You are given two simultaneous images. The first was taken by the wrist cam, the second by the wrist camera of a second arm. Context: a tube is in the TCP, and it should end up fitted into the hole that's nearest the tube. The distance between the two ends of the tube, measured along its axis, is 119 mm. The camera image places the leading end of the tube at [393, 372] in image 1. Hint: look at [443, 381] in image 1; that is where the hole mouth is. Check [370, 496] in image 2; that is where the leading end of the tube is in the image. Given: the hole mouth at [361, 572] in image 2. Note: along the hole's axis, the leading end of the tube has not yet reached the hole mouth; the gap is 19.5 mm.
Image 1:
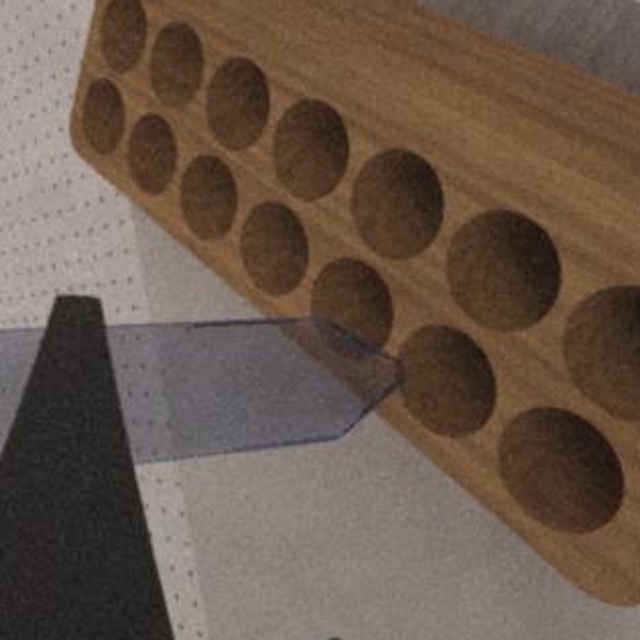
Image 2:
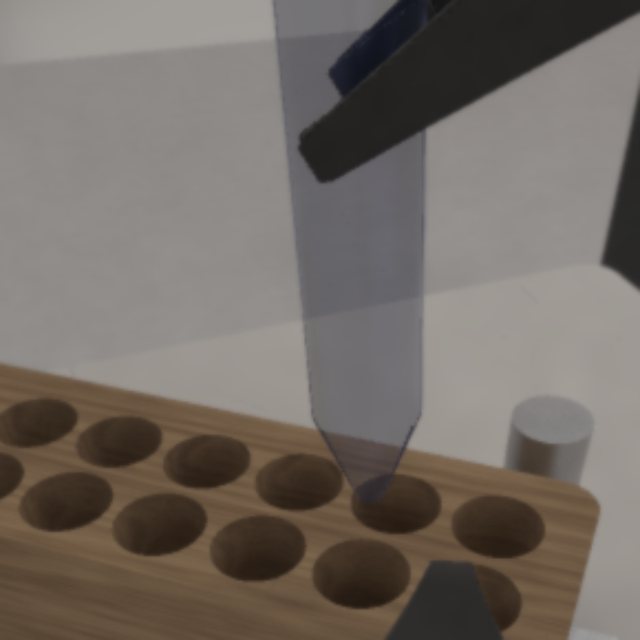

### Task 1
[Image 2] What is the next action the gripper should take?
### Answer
Swing the tube's back end 5.6 degrees to the near side, pivoting on its tip. Move the tube 2 mm left and 6 mm to the near side. Then slide it straight in.
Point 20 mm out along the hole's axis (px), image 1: [380, 396]
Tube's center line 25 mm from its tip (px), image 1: [303, 380]
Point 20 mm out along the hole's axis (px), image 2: [360, 511]
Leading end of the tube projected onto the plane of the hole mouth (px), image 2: [370, 556]
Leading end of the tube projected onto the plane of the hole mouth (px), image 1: [455, 358]
